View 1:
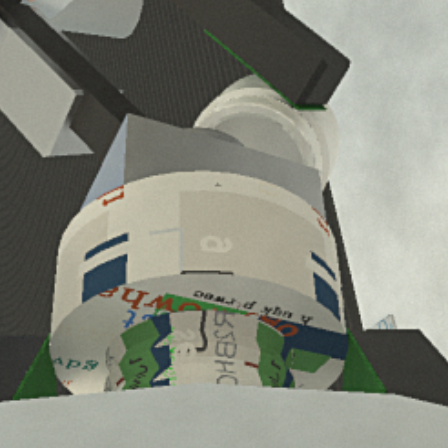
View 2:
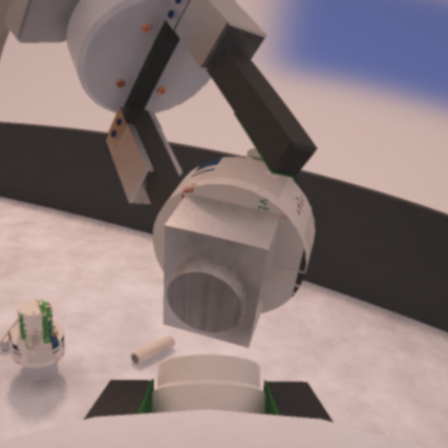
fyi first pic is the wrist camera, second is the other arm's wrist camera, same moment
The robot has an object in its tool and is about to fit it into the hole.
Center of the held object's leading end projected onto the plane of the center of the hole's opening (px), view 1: (218, 143)
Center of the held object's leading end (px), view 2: (203, 303)
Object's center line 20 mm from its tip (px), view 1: (197, 242)
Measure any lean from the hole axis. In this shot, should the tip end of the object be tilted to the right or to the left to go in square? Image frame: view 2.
It should be tilted to the right.
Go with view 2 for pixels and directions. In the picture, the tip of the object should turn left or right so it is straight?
right
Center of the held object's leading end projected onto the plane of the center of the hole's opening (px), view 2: (203, 359)
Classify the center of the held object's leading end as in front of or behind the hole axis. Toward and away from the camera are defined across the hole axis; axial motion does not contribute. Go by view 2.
In front
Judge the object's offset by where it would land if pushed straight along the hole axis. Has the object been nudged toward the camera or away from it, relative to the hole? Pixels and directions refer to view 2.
Toward it
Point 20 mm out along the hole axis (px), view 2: (209, 305)
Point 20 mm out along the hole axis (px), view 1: (225, 201)
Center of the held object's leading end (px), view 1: (196, 167)
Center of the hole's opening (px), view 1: (249, 169)
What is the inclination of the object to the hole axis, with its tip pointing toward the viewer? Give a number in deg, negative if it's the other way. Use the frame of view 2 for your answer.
28
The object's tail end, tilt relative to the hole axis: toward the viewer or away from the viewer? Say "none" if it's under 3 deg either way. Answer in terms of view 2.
Away
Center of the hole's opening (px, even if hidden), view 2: (209, 366)
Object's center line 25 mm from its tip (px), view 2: (226, 256)
